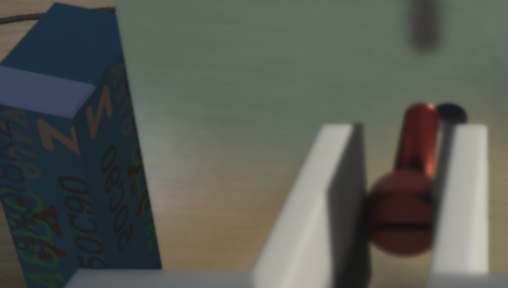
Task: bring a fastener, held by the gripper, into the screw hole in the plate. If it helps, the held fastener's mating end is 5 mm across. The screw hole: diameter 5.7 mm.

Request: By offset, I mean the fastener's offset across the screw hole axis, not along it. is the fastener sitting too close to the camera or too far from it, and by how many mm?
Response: too close to the camera, 7 mm
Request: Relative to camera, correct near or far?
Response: Far
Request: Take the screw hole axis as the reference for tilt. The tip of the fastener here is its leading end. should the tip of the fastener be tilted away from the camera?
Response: no
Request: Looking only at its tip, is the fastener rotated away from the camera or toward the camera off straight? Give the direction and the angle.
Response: Away from the camera, 12°
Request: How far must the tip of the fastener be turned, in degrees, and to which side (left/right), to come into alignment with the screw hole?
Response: 3 degrees, left
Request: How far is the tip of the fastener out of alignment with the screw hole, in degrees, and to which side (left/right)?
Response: 3 degrees, right
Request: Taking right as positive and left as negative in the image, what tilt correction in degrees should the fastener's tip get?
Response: -3°
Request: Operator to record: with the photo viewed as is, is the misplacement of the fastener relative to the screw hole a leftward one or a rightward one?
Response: Leftward
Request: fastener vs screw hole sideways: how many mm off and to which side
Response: 4 mm, left
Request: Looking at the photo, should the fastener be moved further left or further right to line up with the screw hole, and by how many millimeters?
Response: Further right, 4 mm
